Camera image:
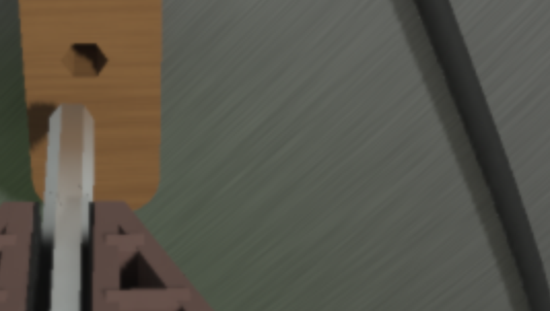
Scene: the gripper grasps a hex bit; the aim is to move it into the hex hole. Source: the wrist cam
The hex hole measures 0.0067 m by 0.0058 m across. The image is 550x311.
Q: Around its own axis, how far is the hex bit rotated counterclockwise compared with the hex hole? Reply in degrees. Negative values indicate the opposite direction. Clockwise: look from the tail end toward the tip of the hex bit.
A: -5
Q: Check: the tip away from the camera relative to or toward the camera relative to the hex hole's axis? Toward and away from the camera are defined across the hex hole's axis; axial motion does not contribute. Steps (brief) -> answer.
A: Tip at (71, 117), hex hole at (84, 60)
Gap along the axis ≈ 6.2 mm
Pushed straight in, it lands at (72, 90)
Its miss has a component of 30.3 px away from the camera
Scale that way ≈ 5.65 px/mm
Offset = 30.3 / 5.65 = 5.4 mm
Final answer: away
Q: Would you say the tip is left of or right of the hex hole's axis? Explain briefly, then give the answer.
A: Tip at (71, 117), hex hole at (84, 60)
Gap along the axis ≈ 6.2 mm
Pushed straight in, it lands at (72, 90)
Its miss has a component of 10.6 px left
Scale that way ≈ 7.1 px/mm
Offset = 10.6 / 7.1 = 1.5 mm
Final answer: left
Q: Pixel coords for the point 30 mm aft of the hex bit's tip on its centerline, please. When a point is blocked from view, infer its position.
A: (65, 276)
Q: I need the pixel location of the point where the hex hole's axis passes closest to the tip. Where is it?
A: (83, 86)
